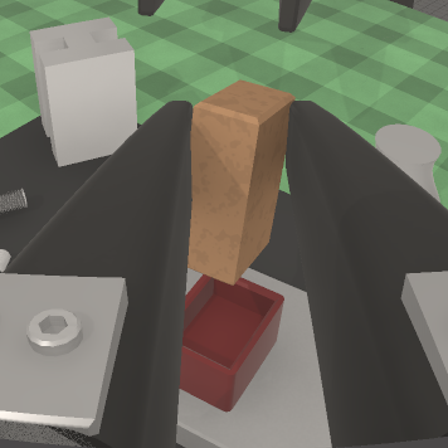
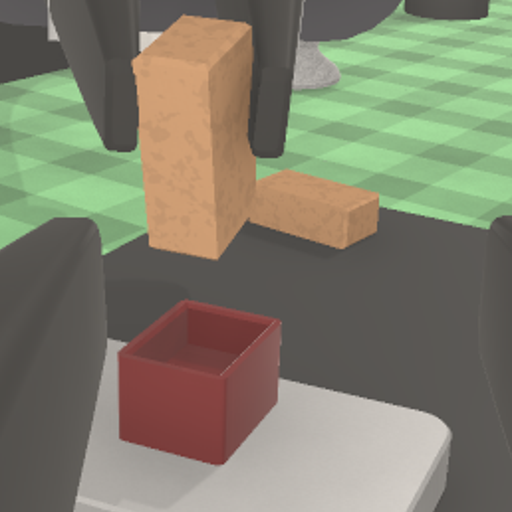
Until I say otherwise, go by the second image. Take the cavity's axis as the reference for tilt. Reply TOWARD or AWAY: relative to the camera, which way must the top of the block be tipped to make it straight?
AWAY
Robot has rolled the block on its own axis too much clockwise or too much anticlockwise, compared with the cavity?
anticlockwise
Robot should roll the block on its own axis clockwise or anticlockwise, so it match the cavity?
clockwise
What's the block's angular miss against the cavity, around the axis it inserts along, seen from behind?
2 degrees counterclockwise
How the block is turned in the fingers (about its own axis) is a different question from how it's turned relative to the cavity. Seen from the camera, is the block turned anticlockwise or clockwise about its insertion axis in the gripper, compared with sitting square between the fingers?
Clockwise
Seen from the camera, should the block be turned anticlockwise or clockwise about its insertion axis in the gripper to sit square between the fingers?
Anticlockwise
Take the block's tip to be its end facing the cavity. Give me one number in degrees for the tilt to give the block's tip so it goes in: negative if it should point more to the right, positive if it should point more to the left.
+4°
